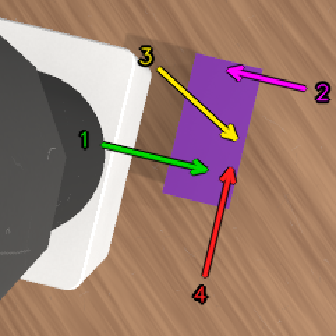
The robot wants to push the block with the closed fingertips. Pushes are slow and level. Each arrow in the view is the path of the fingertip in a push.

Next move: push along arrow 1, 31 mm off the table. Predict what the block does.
It slides, and turns counterclockwise by about 30° (seen from above).
